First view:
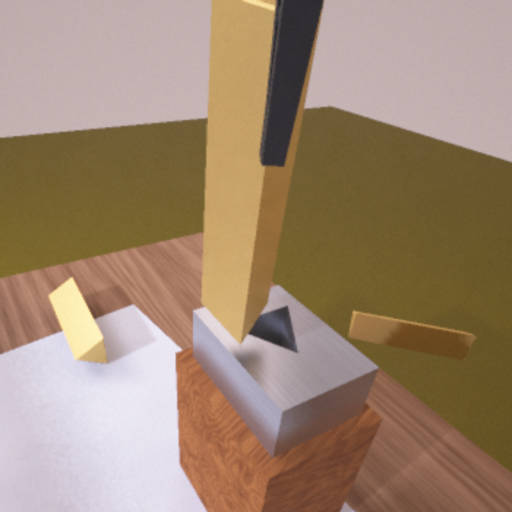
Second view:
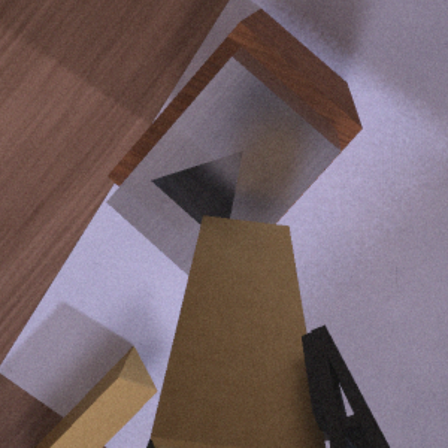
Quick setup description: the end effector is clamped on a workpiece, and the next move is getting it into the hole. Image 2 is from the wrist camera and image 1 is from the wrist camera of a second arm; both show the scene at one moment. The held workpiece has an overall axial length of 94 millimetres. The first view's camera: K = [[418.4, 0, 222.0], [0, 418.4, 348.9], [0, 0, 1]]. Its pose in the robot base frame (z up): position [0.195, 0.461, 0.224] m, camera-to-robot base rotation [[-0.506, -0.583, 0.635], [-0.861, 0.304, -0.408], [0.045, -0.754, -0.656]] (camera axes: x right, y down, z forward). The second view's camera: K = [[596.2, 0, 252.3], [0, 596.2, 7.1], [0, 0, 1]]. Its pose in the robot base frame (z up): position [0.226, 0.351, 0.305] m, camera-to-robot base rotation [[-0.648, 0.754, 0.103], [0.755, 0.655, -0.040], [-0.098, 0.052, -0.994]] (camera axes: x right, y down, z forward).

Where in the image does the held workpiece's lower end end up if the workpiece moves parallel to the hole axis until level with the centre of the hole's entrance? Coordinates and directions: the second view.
(247, 229)
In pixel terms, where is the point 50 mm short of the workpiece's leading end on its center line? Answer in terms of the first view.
(251, 191)
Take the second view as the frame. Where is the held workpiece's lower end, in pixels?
(243, 244)
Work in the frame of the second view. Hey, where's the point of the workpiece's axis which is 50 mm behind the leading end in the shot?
(239, 335)
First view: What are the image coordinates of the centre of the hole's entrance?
(270, 327)
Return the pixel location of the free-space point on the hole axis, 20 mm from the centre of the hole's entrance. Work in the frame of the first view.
(276, 285)
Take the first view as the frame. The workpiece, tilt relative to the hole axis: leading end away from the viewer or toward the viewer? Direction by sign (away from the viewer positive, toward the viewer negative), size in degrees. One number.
6.1
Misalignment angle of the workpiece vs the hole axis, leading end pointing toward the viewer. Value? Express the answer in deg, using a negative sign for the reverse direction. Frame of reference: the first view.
-6.1
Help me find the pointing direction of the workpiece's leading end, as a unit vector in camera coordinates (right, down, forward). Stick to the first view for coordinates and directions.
[-0.06, 0.68, 0.73]
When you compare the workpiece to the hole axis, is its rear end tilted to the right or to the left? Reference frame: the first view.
right
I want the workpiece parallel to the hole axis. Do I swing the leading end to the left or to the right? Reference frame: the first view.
right
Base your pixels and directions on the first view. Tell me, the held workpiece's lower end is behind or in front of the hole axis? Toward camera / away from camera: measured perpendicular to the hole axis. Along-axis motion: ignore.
in front
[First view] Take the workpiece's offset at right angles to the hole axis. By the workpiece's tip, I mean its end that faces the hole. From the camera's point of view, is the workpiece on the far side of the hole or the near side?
The near side
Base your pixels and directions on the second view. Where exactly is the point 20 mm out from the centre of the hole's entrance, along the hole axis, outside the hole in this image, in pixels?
(193, 217)
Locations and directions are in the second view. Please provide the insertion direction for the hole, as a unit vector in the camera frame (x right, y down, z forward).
[0.10, -0.05, 0.99]
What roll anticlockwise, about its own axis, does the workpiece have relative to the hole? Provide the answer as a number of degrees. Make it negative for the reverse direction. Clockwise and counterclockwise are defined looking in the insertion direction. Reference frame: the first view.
-26.1
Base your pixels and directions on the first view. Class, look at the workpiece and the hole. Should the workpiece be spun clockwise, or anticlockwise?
anticlockwise
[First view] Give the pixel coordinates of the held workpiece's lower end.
(236, 317)
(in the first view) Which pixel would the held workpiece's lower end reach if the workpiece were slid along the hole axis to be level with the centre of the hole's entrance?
(234, 339)
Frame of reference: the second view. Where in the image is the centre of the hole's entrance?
(205, 192)
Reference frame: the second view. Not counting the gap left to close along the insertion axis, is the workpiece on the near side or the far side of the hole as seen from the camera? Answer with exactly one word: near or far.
far
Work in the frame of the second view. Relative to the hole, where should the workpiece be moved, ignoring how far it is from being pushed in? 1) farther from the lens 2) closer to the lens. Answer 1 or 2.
2
